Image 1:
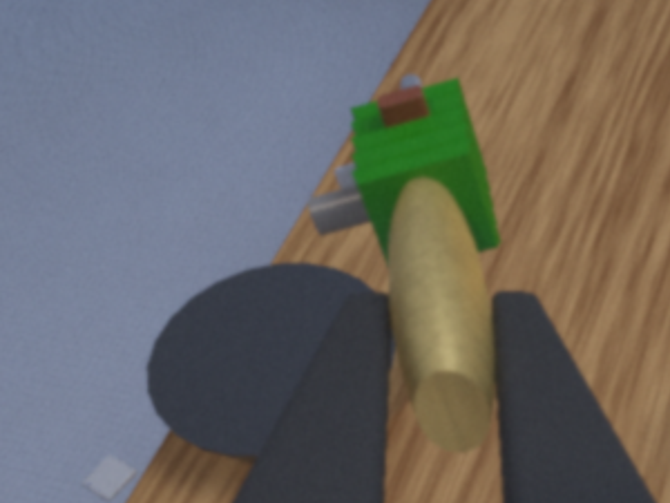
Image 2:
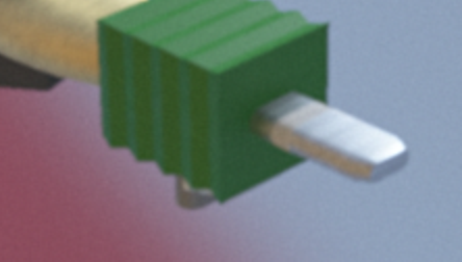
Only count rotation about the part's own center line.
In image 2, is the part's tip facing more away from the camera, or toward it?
Toward
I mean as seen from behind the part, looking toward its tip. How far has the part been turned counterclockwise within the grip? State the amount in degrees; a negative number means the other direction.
+15.3
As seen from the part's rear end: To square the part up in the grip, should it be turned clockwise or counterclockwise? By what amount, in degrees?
Clockwise, 15.3°
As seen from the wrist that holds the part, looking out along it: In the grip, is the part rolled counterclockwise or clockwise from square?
Counterclockwise
